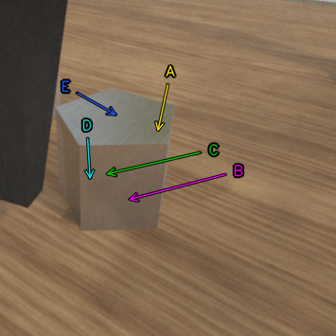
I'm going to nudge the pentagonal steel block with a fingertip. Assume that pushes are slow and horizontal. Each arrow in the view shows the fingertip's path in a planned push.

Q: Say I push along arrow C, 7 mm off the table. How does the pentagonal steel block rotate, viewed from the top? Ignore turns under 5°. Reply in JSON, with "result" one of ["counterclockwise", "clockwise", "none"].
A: {"result": "counterclockwise"}
